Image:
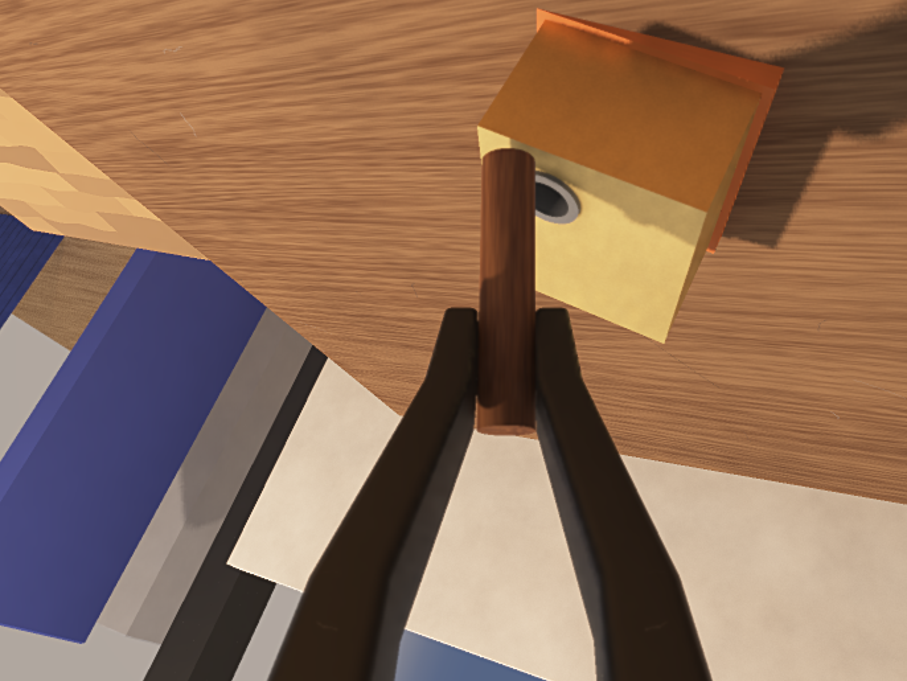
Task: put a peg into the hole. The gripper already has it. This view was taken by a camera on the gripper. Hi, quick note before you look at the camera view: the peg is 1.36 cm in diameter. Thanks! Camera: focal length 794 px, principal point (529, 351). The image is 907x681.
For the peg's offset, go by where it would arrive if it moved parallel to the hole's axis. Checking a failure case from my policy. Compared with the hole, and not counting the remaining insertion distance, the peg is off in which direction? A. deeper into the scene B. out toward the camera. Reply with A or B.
B
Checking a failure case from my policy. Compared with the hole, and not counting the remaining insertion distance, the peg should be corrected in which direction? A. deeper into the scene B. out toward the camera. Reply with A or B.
A
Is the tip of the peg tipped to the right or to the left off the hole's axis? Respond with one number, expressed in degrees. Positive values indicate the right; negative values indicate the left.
-27
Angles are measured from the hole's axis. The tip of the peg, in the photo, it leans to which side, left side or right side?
left
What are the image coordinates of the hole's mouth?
(545, 199)
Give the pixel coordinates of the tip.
(508, 161)
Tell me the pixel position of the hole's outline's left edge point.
(523, 186)
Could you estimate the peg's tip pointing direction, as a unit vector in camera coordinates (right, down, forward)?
[0.00, -0.96, 0.27]
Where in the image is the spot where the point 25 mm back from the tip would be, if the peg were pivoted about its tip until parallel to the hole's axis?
(462, 237)
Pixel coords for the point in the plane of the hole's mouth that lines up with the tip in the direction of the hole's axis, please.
(516, 148)
